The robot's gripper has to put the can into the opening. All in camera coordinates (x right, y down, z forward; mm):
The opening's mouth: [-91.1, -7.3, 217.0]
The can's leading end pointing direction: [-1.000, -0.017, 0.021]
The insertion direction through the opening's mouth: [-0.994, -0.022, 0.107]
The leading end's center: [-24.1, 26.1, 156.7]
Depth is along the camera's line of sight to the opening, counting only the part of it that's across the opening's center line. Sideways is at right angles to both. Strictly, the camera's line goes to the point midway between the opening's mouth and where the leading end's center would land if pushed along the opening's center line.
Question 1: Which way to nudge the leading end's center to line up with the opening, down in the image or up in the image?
Up
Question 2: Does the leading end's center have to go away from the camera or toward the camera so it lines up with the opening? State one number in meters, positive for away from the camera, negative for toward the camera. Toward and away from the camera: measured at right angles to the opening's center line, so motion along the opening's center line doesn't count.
0.0507
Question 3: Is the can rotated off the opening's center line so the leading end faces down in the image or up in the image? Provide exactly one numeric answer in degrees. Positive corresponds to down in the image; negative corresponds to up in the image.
1
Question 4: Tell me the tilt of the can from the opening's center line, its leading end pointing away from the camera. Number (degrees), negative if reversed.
-5
